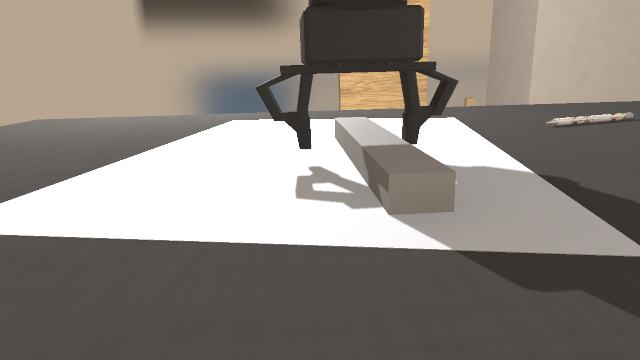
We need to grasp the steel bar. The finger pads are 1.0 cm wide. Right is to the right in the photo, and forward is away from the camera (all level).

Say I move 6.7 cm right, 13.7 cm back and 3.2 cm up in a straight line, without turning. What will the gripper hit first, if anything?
Nothing
